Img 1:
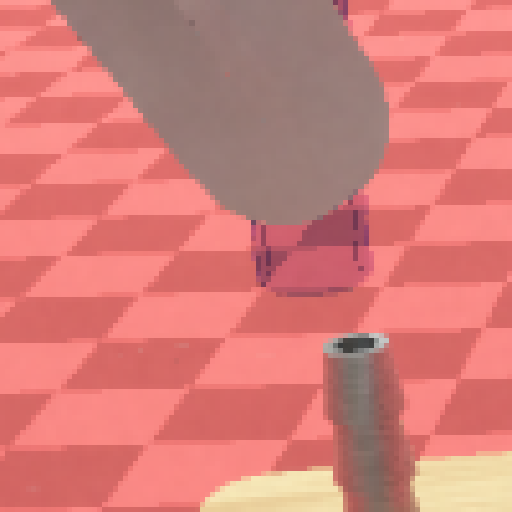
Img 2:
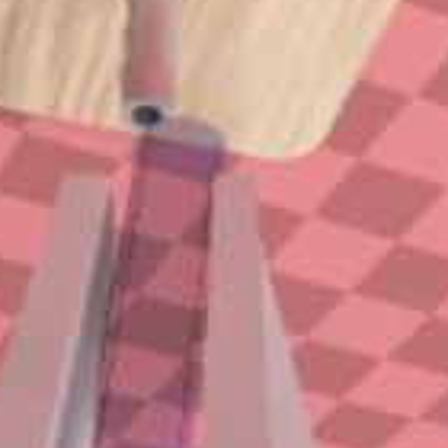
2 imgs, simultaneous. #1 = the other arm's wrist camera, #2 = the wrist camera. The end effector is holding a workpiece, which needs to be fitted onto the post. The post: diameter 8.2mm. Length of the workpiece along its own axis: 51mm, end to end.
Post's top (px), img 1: (355, 344)
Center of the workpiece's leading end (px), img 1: (314, 274)
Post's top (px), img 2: (146, 115)
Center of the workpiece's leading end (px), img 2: (183, 142)
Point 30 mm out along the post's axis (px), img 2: (133, 326)
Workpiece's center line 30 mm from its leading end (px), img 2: (149, 369)
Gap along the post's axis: 6 mm
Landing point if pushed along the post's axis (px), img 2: (184, 105)
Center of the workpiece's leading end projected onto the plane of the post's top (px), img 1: (323, 332)

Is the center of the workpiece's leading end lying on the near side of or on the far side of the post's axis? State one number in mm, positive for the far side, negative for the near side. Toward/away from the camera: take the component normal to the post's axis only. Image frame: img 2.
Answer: -2

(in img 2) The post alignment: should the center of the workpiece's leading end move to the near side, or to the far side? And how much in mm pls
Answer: Far side, 2 mm

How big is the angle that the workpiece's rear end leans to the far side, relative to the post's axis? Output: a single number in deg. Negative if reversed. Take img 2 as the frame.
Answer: +3

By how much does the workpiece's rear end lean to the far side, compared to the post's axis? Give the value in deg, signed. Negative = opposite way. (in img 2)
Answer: +3
